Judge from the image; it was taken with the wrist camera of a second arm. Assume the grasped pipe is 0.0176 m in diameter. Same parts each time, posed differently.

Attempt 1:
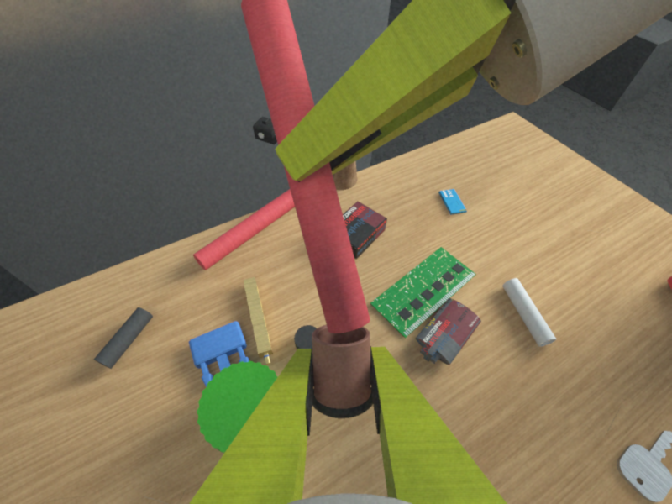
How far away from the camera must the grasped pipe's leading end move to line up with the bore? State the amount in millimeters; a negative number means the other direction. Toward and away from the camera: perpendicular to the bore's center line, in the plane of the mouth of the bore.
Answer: 1.8
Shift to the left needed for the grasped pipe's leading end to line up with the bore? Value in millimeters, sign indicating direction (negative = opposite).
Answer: 3.4
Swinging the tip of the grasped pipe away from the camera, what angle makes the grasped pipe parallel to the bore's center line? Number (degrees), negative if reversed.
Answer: 7

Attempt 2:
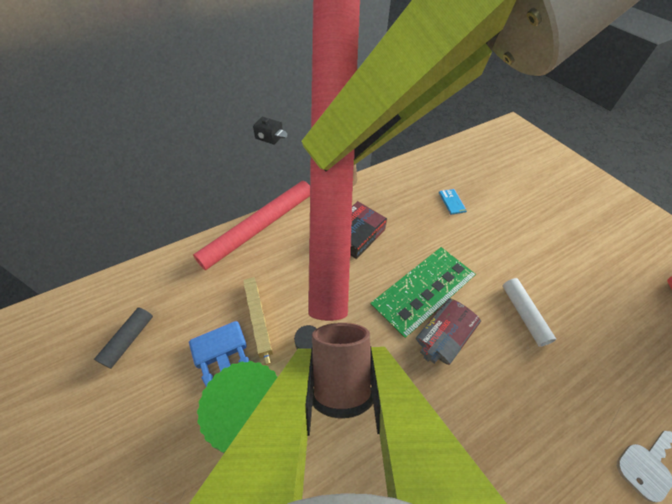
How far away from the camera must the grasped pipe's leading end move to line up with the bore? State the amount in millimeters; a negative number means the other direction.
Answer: -12.0
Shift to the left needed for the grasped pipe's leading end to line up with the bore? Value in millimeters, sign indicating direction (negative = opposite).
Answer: -5.3
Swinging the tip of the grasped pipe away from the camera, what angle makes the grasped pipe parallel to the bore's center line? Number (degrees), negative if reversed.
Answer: -1

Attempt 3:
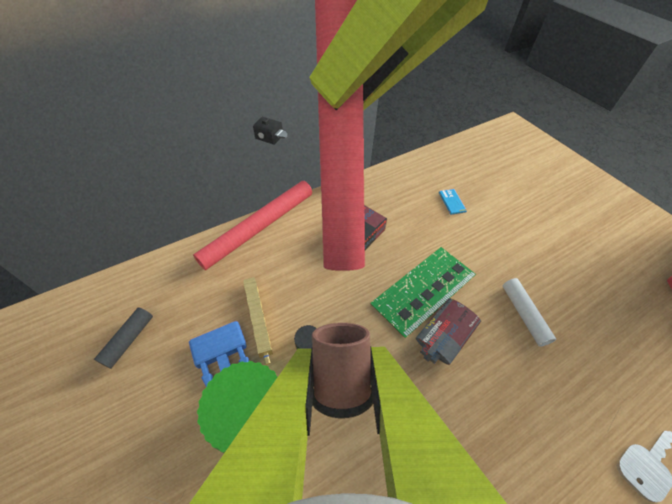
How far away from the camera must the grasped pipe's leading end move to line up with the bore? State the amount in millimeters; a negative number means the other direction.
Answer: -9.5
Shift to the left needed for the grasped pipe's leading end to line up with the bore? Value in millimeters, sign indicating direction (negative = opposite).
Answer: 2.0
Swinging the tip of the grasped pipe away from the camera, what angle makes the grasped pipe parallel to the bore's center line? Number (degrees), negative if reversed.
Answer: 0

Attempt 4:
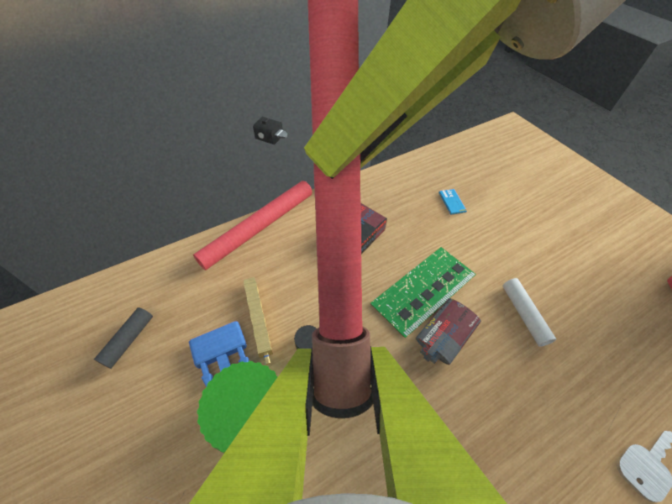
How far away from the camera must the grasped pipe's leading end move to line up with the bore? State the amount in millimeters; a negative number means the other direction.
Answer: 0.0
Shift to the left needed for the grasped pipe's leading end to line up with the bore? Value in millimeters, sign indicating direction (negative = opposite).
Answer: 0.0
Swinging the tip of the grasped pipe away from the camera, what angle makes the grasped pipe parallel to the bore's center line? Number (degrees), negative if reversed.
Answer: 0

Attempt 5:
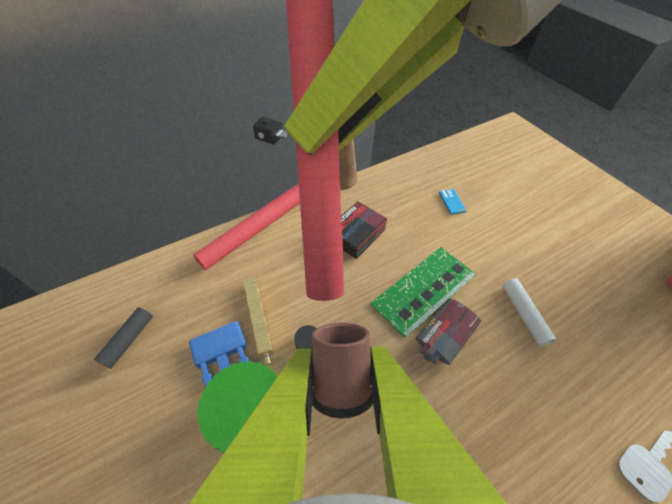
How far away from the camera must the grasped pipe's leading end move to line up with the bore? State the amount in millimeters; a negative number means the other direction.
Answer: -20.7
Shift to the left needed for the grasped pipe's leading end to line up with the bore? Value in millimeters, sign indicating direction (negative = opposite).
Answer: -6.3
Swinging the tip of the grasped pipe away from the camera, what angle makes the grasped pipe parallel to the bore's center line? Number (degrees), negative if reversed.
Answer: -5

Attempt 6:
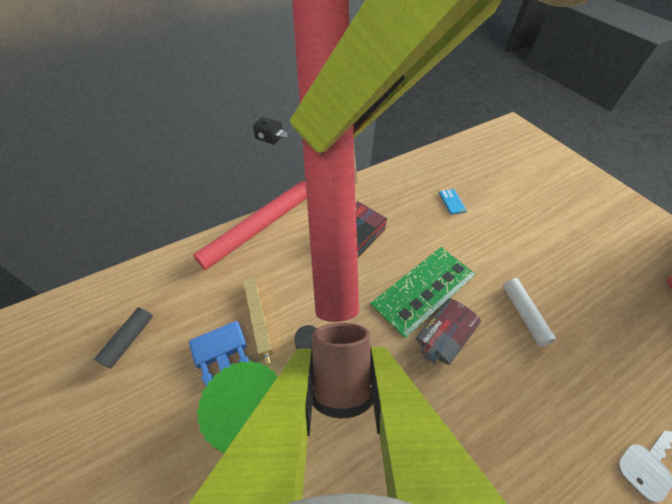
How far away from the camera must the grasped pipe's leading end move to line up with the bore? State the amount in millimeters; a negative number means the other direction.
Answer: 2.4
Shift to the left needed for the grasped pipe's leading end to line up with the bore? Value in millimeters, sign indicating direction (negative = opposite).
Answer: -1.3
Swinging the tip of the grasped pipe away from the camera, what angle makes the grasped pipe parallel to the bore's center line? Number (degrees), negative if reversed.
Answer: -7

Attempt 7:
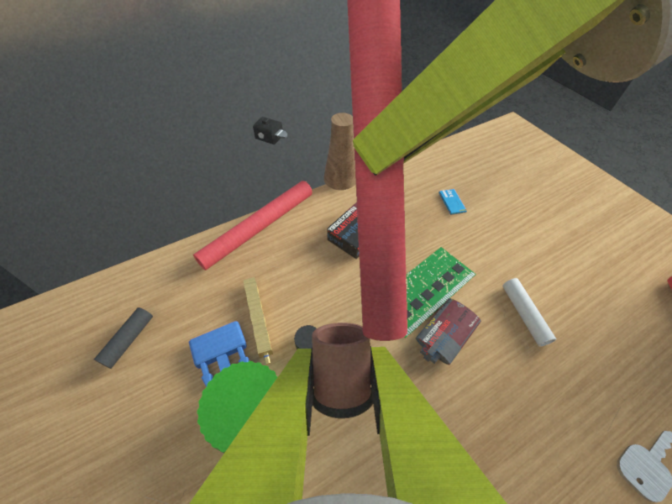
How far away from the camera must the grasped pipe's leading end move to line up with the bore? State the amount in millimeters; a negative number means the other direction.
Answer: 3.8
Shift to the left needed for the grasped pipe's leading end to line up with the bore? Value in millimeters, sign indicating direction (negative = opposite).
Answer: 17.7
